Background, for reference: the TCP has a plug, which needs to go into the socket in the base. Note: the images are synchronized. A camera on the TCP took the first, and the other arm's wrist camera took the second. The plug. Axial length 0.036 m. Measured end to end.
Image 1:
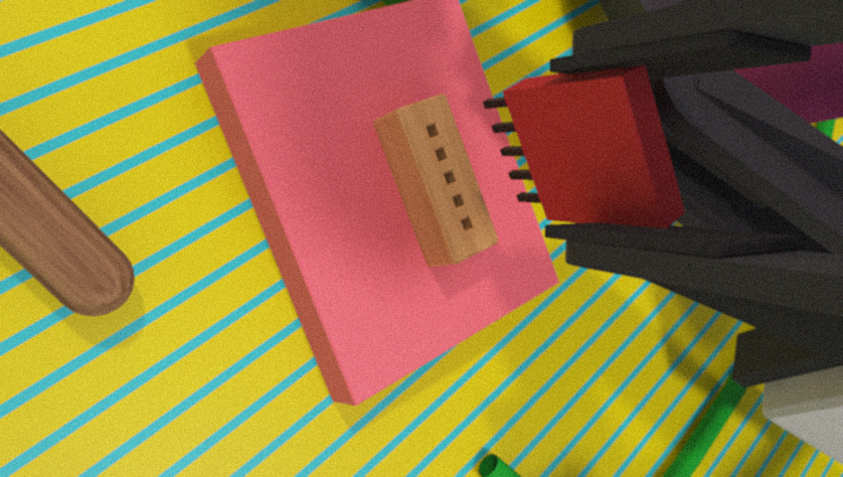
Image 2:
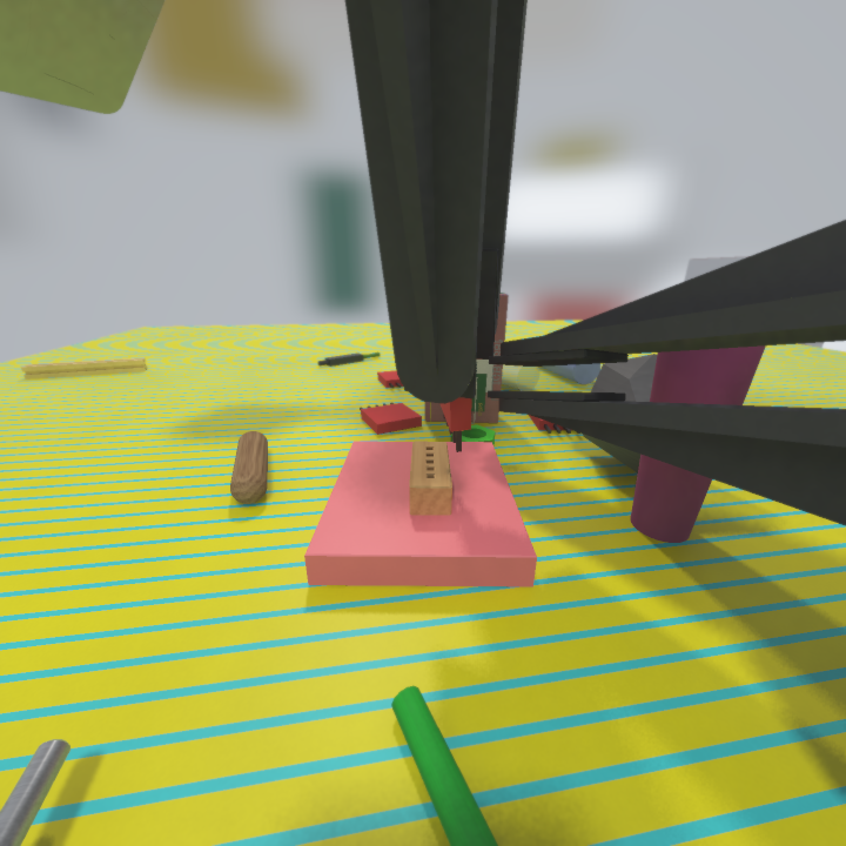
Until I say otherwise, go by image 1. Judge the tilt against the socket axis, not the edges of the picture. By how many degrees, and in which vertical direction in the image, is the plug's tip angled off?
11° up

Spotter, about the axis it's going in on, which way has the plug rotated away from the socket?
Counterclockwise

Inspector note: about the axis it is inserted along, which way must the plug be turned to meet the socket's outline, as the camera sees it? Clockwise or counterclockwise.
clockwise

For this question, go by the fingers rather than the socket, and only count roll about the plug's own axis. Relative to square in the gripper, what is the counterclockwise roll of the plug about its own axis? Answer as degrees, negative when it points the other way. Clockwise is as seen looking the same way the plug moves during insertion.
+27

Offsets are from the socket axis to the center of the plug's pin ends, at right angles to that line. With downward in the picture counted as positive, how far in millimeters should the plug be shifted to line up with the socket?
+2.0 mm

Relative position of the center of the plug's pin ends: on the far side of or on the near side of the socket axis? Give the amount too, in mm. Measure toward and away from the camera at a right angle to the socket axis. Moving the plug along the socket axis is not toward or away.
far side, 6.9 mm

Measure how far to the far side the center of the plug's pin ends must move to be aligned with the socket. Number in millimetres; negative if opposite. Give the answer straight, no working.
-6.9
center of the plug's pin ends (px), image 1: (503, 151)
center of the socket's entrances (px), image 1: (450, 177)
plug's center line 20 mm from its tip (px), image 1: (578, 150)
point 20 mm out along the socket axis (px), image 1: (515, 159)
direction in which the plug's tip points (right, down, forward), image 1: [-0.57, -0.08, 0.82]
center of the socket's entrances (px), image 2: (430, 461)
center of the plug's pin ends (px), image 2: (451, 433)
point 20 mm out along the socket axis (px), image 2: (430, 405)
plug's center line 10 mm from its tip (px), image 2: (451, 406)
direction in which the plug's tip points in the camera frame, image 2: [0.05, 0.85, 0.52]
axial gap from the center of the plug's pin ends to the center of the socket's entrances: 9.8 mm
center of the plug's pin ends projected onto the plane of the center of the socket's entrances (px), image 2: (450, 459)
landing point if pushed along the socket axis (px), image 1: (473, 160)
